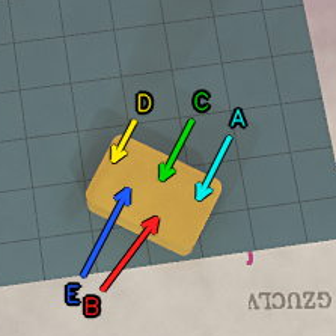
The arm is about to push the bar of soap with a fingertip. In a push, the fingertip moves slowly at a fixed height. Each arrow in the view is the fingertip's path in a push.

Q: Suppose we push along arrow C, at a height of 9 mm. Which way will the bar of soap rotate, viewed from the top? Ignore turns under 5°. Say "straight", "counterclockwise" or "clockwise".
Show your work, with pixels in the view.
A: The push goes from (191, 121) to (162, 178).
In the view, it goes mostly down.
The center of mass is at (153, 195).
The push's line passes through the center of mass.
Pushing down, through the center of mass, slides it with almost no turn.
Answer: straight
